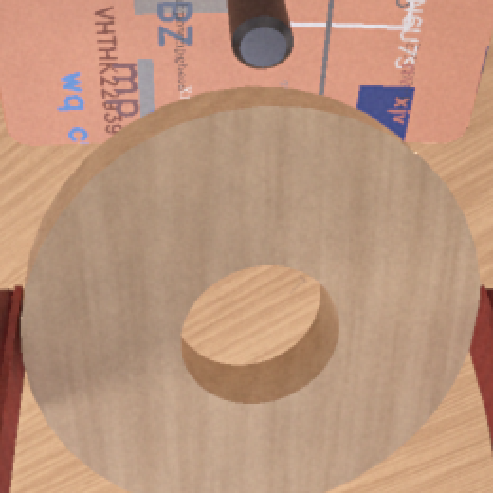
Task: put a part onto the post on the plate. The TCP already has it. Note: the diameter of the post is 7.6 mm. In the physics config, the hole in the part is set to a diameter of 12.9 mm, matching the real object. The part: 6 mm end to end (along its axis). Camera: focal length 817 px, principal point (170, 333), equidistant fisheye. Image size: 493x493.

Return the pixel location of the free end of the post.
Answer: (263, 47)
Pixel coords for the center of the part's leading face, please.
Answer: (247, 302)
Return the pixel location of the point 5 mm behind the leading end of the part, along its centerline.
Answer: (259, 332)
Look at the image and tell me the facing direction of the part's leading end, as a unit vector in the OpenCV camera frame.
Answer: [-0.10, -0.52, 0.85]
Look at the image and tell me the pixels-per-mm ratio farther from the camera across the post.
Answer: 7.0
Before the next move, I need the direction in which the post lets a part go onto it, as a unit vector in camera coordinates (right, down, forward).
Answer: [0.00, -0.78, 0.62]
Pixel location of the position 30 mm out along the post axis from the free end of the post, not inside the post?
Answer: (290, 218)
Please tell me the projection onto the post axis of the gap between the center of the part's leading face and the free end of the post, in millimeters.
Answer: 39
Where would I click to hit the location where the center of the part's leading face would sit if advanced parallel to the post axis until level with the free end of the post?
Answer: (225, 56)
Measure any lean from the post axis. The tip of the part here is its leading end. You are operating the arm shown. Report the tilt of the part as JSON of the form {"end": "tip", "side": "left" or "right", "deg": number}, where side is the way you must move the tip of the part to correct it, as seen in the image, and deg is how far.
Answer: {"end": "tip", "side": "right", "deg": 9}
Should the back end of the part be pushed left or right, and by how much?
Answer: Left, 9°
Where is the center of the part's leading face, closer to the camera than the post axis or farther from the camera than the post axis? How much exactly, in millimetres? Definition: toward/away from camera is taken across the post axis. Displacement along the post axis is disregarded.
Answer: 1 mm farther
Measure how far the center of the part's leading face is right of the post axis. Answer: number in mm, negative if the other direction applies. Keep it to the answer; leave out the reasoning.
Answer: -5
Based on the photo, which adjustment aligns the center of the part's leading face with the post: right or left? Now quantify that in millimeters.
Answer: 5 mm right
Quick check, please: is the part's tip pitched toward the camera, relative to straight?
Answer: No
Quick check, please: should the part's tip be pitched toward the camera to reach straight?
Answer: Yes
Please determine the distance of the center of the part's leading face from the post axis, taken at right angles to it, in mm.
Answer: 5
